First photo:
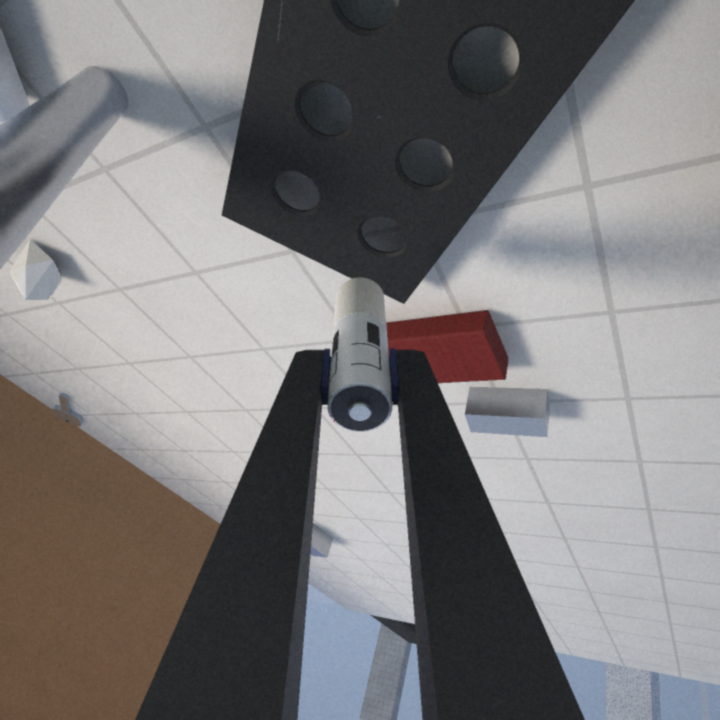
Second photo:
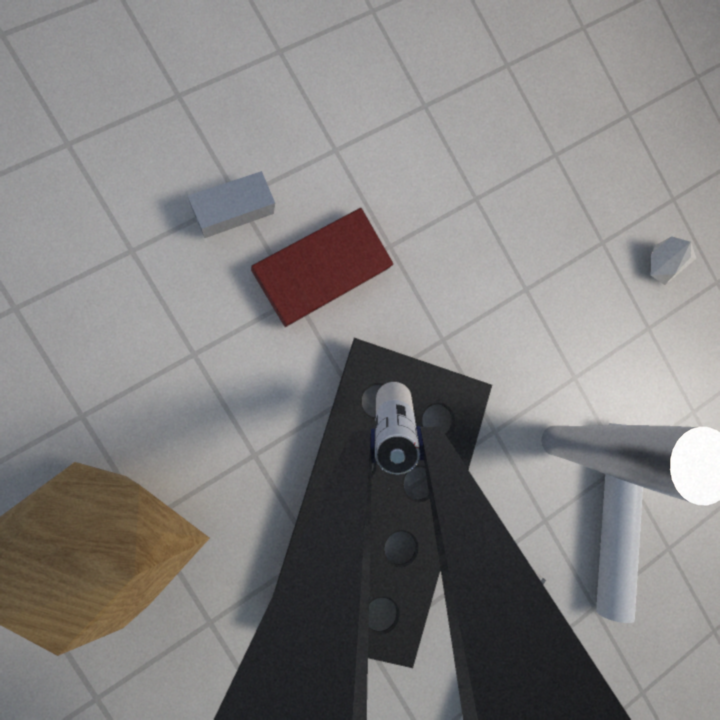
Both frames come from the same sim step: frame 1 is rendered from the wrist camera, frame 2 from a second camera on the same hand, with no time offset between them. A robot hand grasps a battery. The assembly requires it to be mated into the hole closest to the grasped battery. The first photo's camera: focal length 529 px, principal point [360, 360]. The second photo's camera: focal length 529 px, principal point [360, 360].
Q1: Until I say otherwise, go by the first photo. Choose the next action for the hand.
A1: Swing the battery's rear end 10° left and 23° away from the camera, pivoting on its leading end. Move the battery 2.0 mm toward the camera. Then guide it straight in.
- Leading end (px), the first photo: [360, 298]
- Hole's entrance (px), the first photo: [382, 237]
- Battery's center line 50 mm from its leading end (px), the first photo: [360, 409]
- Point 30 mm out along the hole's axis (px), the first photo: [357, 305]
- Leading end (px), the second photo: [393, 398]
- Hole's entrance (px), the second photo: [378, 401]
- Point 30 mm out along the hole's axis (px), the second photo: [396, 403]
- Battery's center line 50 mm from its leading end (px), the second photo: [397, 455]
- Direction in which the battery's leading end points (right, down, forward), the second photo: [0.04, -0.29, 0.96]
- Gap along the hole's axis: 25.6 mm
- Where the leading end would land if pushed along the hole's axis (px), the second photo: [378, 397]
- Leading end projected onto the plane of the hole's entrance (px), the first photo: [381, 241]
